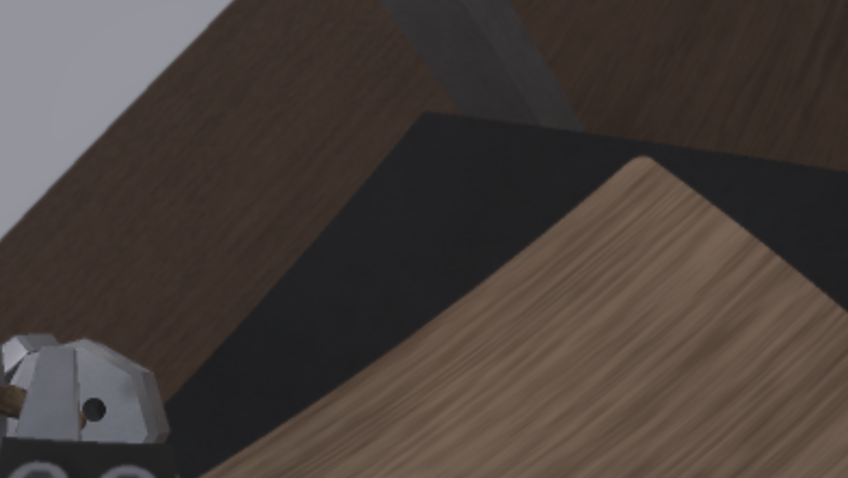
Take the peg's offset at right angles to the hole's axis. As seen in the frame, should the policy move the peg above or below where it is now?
Above

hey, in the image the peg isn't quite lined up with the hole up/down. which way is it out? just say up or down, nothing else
down

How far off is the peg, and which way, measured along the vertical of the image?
2.2 mm toward the bottom

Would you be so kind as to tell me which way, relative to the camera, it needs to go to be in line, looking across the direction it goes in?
Toward the camera

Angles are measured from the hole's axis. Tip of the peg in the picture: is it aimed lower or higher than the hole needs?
lower

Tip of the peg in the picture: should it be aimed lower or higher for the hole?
higher

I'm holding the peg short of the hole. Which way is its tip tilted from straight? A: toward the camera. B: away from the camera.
B
